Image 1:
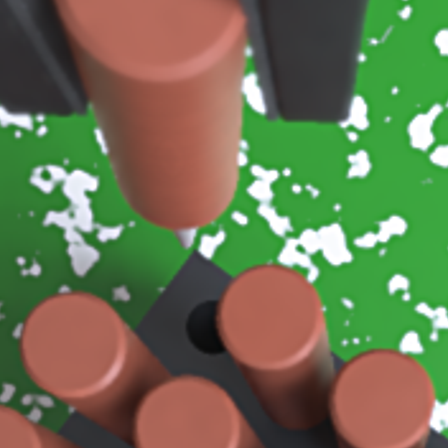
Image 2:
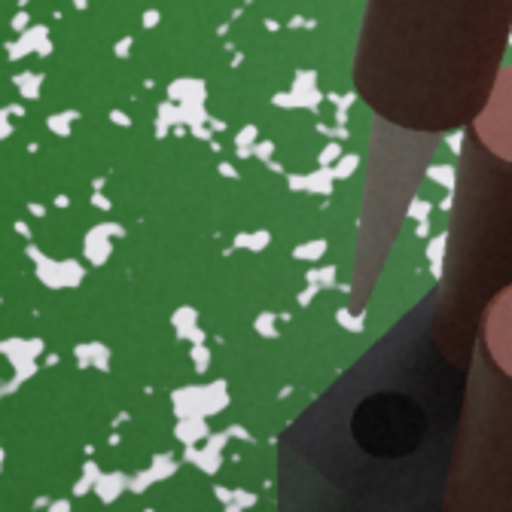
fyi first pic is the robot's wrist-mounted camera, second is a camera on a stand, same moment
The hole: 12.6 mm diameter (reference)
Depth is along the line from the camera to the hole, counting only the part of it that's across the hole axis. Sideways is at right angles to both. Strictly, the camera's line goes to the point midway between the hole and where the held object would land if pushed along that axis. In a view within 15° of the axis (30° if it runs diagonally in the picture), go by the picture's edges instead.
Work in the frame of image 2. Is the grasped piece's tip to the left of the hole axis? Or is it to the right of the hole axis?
left

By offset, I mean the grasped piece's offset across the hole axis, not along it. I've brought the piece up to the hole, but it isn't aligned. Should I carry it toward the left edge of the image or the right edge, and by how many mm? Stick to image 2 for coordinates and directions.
The right edge, 7.1 mm

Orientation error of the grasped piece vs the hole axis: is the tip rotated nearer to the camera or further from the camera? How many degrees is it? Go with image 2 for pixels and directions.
9° nearer

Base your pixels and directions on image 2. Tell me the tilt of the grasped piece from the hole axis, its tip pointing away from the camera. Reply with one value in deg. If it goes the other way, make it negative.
-9

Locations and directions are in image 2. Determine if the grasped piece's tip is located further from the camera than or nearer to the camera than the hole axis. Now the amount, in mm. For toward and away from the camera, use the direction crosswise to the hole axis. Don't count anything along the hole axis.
0.5 mm further

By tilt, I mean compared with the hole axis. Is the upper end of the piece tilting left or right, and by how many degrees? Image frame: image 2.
Right, 7 degrees
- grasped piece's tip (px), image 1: [186, 242]
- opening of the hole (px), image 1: [213, 327]
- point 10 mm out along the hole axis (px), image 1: [206, 315]
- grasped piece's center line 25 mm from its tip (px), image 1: [181, 209]
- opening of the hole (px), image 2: [388, 424]
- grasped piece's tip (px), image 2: [354, 312]
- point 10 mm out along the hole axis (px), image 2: [392, 397]
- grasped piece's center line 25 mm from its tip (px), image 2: [385, 203]
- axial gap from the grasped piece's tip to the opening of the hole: 35.7 mm
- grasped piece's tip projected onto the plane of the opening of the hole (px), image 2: [346, 418]
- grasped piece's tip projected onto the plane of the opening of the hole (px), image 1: [214, 296]
